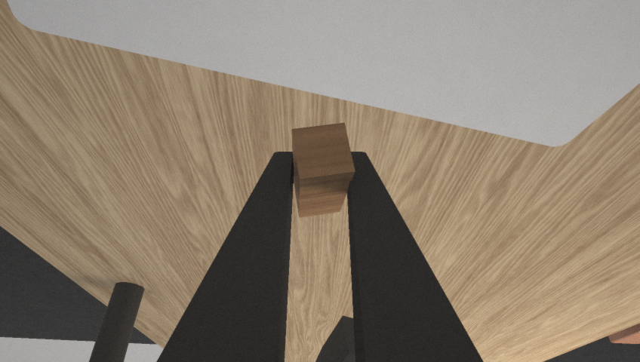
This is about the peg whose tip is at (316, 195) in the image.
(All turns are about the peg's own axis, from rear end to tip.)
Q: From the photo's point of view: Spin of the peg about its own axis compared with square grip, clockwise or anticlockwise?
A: anticlockwise
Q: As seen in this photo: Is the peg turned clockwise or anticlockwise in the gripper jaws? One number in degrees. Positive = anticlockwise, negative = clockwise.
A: 10
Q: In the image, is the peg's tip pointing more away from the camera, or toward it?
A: away
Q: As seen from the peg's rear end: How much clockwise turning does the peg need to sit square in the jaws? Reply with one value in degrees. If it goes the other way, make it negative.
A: 10
